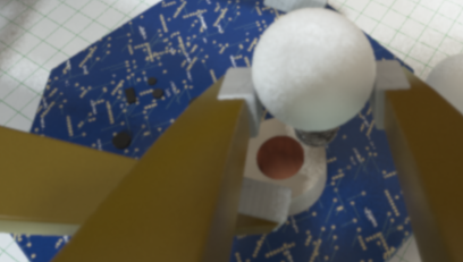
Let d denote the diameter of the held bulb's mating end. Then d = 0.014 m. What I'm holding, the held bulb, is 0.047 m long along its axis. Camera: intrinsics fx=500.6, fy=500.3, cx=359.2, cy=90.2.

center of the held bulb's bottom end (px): (315, 127)
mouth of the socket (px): (280, 157)
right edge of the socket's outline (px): (304, 153)
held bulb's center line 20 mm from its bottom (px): (315, 94)
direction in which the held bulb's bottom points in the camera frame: [-0.06, 0.52, 0.85]
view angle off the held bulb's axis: 27°
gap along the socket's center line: 5.0 mm
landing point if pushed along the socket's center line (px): (316, 135)
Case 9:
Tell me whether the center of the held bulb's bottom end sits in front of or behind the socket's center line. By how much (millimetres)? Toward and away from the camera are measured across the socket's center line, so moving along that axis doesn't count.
behind, 5.6 mm
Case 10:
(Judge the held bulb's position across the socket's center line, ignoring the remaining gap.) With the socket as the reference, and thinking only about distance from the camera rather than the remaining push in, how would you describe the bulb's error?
Further from the camera than the target
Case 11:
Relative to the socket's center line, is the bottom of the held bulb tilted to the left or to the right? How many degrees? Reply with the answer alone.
left, 1°
